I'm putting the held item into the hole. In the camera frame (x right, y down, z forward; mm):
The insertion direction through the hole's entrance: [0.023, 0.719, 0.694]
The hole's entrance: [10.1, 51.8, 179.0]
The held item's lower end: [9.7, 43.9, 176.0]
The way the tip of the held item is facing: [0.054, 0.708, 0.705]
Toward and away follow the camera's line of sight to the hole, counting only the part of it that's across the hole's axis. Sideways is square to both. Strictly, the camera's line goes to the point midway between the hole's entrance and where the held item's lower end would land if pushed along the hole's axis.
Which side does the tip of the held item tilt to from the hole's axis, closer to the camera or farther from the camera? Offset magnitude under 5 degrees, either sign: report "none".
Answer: none

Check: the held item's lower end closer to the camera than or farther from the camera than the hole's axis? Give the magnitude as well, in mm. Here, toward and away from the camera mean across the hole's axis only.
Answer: farther, 3 mm

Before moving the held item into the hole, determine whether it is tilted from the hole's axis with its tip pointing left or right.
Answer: right
